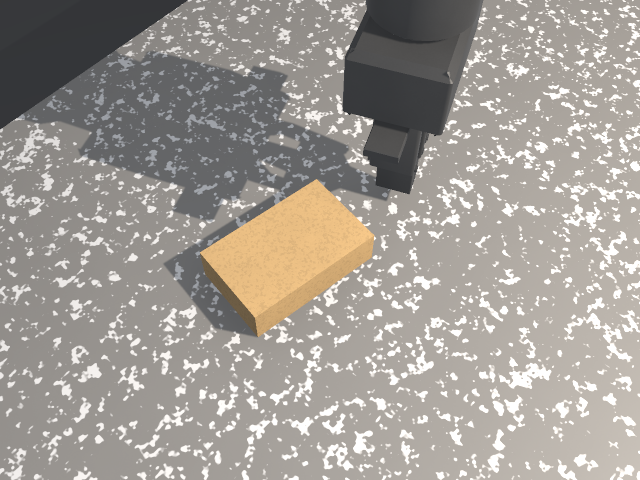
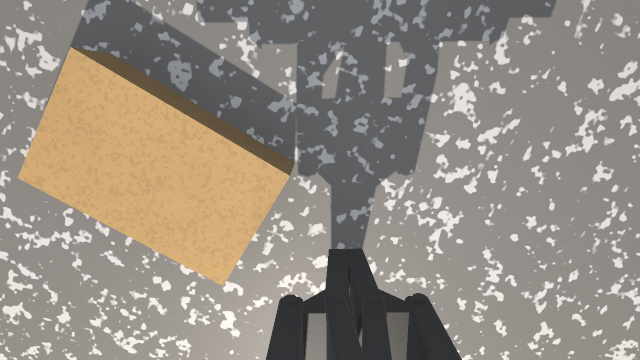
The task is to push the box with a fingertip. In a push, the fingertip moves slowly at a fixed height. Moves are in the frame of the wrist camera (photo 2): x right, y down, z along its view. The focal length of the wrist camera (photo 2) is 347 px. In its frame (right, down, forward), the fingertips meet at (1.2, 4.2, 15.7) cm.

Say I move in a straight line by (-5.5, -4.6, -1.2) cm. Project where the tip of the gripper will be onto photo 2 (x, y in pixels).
(217, 170)

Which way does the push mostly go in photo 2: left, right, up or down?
left

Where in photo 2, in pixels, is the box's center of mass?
(167, 169)

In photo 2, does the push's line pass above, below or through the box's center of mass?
Above it

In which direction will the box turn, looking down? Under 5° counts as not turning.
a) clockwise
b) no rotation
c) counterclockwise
c

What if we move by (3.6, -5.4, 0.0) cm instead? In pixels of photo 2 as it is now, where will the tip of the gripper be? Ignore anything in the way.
(424, 154)

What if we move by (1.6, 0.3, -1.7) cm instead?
(387, 291)

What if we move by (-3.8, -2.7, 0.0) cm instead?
(262, 213)
